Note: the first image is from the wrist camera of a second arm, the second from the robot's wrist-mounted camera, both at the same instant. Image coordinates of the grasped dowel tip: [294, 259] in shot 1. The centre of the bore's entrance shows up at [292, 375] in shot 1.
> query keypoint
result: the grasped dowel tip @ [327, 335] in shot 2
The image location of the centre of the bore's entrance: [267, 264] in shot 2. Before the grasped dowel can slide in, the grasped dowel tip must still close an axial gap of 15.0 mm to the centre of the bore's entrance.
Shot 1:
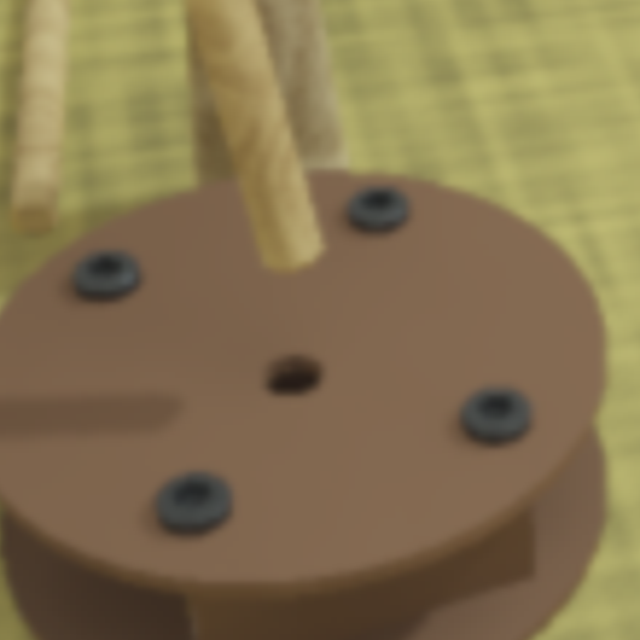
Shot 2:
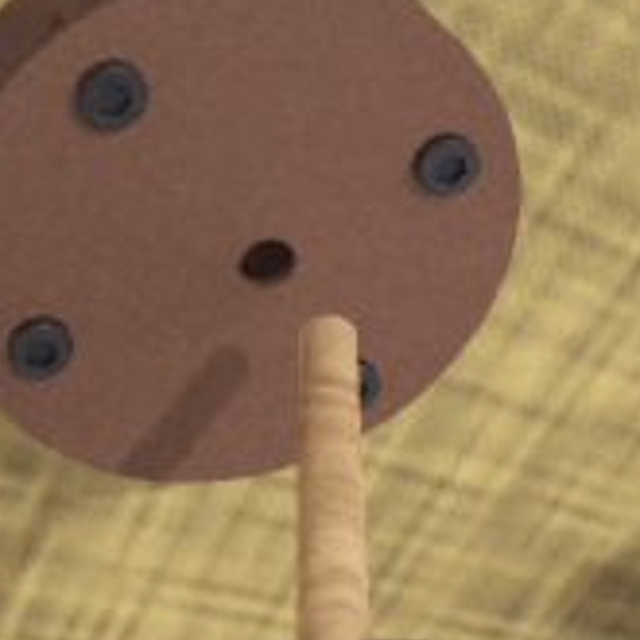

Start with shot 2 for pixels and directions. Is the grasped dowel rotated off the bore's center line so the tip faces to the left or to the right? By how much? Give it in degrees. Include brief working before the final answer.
Tip at [327, 335]
30 mm back along its center line: [331, 551]
If it were straight, that would be at [429, 538]
The difference has a component of 93.5 px to the left
At about 12.86 px/mm, that's 93.5 / 12.86 = 7.3 mm
Its back end leans asin(7.3 / 30) = 14° that way, so its tip points to the right
Answer: Right, 14°
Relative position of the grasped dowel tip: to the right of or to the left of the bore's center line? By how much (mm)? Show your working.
Tip at [327, 335], bore at [267, 264]
Gap along the axis ≈ 15.0 mm
Pushed straight in, it lands at [288, 259]
Its miss has a component of 21.2 px to the right
Scale that way ≈ 9.88 px/mm
Offset = 21.2 / 9.88 = 2.1 mm
Answer: Right, 2.1 mm
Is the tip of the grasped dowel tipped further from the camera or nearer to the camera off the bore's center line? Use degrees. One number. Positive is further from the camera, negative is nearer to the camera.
5
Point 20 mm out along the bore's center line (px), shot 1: [271, 205]
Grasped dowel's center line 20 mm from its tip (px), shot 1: [235, 55]
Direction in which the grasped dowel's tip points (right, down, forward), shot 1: [0.15, 0.89, 0.44]
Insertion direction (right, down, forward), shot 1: [-0.04, 0.81, 0.59]
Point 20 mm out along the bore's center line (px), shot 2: [318, 369]
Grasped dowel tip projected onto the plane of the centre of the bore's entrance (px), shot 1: [308, 386]
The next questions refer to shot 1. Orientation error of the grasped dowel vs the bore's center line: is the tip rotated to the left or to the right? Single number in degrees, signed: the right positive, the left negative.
8
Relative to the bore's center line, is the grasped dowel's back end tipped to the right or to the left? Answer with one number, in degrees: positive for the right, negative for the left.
-8
